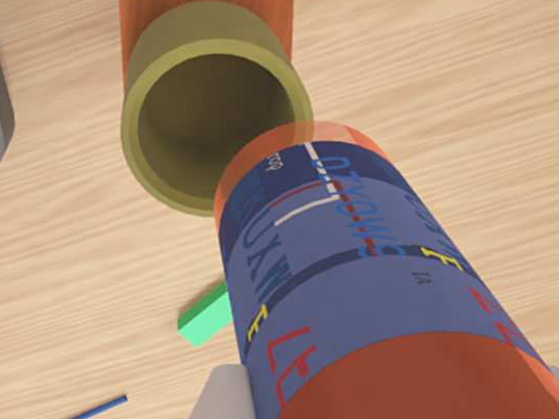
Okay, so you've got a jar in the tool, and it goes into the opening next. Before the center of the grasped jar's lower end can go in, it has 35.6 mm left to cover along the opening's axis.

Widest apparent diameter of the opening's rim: 160 px
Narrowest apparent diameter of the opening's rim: 146 px
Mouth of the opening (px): (217, 132)
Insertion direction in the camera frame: [0.00, -0.37, 0.93]
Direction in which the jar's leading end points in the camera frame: [-0.02, -0.36, 0.93]
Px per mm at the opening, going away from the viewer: 4.3
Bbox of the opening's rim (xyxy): [137, 56, 296, 202]
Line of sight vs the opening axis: 23 degrees
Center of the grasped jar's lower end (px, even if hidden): (303, 200)
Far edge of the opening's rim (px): (237, 200)
